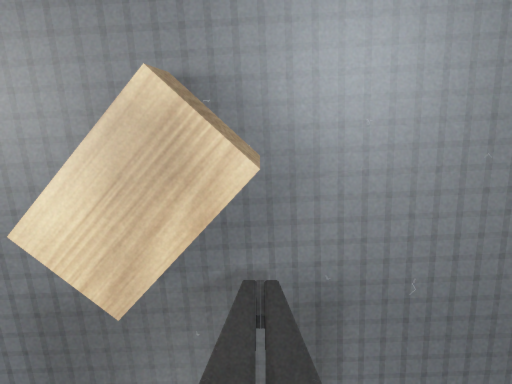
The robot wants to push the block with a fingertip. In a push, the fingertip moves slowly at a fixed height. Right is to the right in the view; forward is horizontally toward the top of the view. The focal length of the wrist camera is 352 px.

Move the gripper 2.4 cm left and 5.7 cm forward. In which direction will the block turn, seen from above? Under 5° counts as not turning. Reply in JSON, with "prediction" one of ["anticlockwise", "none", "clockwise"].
{"prediction": "anticlockwise"}

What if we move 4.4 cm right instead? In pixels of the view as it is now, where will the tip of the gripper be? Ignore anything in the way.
(365, 286)

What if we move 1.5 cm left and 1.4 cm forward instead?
(224, 254)

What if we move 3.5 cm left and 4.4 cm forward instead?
(171, 184)

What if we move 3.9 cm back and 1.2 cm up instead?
(260, 383)

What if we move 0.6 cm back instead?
(261, 298)
